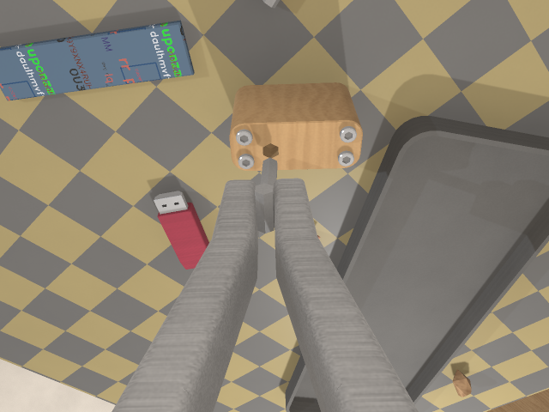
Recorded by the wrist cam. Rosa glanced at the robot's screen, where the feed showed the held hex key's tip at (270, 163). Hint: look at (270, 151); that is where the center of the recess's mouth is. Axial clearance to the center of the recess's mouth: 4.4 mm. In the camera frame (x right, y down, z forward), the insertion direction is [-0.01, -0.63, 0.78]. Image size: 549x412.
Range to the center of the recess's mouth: 16.0 cm
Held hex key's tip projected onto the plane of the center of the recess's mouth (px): (270, 157)
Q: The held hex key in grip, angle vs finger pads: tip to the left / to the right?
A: Right
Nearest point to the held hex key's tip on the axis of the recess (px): (270, 157)
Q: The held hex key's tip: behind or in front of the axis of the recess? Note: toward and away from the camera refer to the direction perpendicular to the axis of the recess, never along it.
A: Behind
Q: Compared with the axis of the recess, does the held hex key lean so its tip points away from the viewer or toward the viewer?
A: Away
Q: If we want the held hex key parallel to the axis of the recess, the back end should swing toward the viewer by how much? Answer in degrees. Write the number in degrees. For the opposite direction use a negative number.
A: -2
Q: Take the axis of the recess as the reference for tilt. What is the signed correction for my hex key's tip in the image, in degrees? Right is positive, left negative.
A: -3°
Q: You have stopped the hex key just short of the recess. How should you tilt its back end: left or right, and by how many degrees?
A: Right, 3°
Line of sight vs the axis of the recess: 32 degrees
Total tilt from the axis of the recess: 3 degrees
